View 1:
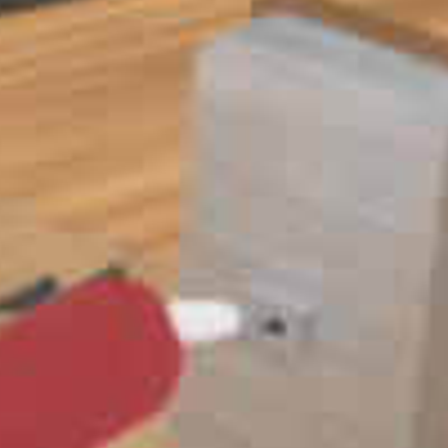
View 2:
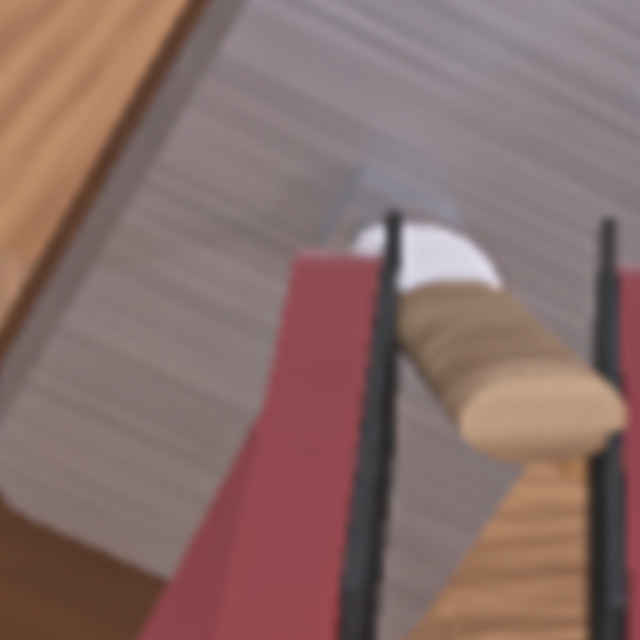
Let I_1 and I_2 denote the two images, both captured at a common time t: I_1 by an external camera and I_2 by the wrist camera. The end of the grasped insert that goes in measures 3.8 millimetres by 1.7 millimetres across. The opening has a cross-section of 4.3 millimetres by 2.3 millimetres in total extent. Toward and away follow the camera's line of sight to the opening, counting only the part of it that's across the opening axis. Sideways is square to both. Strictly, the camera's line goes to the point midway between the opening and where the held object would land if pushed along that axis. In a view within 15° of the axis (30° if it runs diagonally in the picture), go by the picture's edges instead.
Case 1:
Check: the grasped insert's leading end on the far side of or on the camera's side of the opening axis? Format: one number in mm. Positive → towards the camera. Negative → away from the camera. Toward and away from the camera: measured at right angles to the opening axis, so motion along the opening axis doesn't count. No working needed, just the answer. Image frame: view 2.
1

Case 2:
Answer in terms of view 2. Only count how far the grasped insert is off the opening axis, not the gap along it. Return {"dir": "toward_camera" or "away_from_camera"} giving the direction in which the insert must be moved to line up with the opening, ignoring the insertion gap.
{"dir": "away_from_camera"}

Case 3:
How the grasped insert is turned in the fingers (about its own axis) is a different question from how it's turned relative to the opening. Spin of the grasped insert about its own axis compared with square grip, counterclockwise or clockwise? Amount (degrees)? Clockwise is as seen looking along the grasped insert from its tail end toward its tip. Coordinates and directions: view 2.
Can't tell exactly from this view: somewhere between 13° clockwise and 19° counterclockwise. A closer look or another angle would help.

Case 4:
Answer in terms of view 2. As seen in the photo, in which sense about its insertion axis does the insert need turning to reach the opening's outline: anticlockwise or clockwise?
clockwise

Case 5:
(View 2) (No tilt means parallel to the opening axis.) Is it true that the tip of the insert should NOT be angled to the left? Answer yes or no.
yes

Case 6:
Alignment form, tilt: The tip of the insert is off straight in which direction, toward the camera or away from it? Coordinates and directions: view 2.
The tip is off straight by 15° away from the camera.

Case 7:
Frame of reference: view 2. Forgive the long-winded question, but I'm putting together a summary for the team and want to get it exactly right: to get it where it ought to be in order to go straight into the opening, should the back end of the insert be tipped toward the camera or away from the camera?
Away

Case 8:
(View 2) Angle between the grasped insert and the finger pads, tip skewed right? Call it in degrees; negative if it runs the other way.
-11
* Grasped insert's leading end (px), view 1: (261, 319)
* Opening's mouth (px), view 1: (271, 324)
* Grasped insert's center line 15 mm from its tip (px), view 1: (183, 324)
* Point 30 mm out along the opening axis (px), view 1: (113, 407)
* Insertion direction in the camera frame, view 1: [0.63, -0.32, 0.71]
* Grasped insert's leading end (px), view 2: (380, 232)
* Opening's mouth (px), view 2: (392, 241)
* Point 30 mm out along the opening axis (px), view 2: (430, 452)
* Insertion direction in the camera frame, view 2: [-0.03, -0.46, 0.89]
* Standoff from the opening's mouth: 0 mm
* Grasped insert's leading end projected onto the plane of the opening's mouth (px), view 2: (380, 229)
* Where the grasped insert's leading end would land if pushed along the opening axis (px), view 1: (263, 318)
